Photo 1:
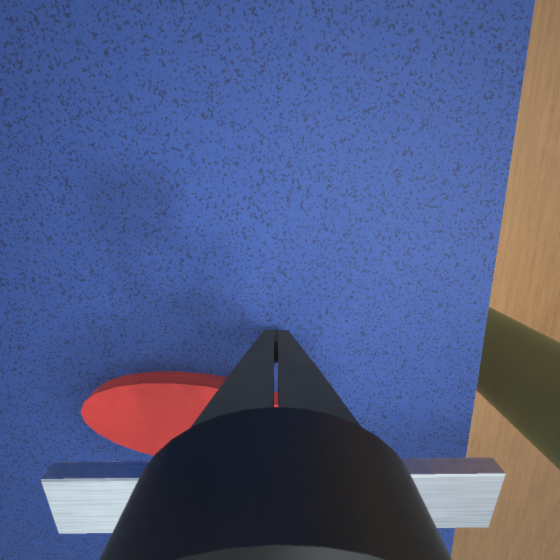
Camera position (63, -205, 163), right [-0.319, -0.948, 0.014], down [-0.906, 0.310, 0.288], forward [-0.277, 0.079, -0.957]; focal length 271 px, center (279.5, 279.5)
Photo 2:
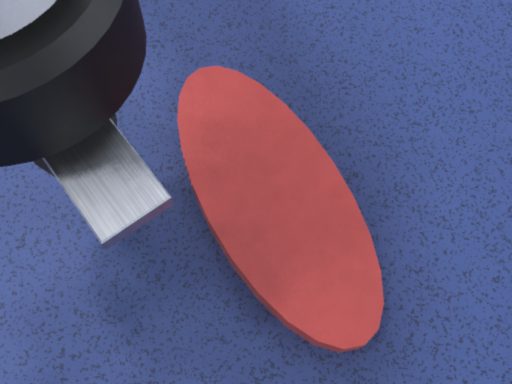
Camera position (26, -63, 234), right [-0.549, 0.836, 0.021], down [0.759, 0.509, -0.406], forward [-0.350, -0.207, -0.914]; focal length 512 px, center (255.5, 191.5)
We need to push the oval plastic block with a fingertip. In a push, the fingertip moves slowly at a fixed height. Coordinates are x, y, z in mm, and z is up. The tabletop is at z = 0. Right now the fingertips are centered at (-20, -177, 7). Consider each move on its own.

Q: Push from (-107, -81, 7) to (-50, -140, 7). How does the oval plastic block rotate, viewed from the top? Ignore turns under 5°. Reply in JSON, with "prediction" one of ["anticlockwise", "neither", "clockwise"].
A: {"prediction": "anticlockwise"}

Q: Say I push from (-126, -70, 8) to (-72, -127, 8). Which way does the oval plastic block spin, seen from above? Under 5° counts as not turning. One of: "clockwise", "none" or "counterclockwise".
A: counterclockwise

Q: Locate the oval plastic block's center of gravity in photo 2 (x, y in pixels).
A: (272, 195)

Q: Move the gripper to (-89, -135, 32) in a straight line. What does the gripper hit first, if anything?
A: Nothing

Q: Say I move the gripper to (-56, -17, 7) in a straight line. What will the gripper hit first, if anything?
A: The oval plastic block

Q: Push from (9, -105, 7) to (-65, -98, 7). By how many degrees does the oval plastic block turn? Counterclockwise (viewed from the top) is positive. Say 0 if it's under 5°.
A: 11

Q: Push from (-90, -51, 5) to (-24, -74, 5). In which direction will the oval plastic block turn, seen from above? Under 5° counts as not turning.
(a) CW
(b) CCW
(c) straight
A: a

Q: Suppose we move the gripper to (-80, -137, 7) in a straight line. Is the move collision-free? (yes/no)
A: no

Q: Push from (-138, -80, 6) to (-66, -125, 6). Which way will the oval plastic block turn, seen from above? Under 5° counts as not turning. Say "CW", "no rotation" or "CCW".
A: CCW
